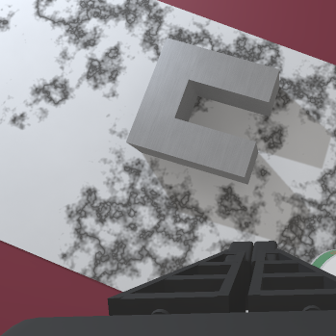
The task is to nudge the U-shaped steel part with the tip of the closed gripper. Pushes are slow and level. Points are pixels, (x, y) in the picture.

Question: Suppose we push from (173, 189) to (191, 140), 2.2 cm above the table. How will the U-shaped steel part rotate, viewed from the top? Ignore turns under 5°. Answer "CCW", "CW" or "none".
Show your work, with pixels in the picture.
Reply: In the picture, it goes mostly up.
The center of mass is at (202, 110).
The push's line passes through the center of mass.
Pushing up, through the center of mass, slides it with almost no turn.
Answer: none
